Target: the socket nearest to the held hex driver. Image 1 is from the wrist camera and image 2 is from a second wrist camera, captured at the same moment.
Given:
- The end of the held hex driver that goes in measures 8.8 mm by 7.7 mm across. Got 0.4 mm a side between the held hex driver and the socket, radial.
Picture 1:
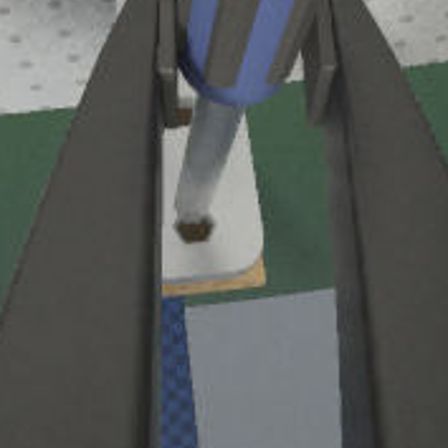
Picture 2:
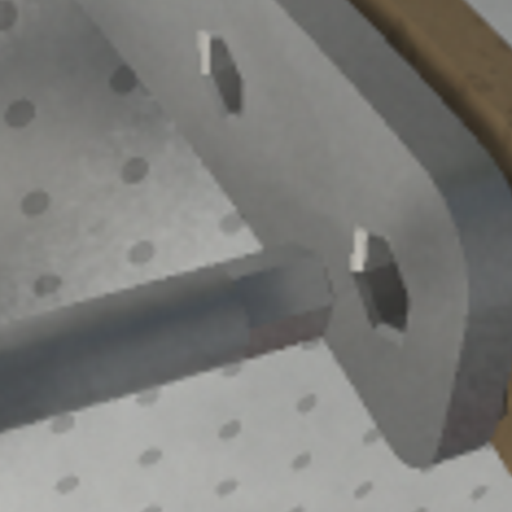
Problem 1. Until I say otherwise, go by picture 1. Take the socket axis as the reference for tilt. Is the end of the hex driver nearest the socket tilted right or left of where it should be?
left

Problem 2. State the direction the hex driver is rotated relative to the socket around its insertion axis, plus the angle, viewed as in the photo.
clockwise, 5.9°

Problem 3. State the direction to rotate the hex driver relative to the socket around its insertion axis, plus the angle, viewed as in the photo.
counterclockwise, 5.9°

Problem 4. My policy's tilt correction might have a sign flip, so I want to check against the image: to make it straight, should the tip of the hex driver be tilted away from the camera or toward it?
The tip should be tilted toward the camera.

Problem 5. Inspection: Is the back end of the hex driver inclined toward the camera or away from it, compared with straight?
The back end is inclined 3.3° toward the camera.

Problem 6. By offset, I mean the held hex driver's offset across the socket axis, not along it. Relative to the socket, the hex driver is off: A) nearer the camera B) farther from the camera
B

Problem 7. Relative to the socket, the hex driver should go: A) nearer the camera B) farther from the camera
A

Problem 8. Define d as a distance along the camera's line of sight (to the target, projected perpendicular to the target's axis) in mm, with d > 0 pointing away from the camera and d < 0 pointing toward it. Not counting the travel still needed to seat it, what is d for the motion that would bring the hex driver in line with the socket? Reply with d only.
-3
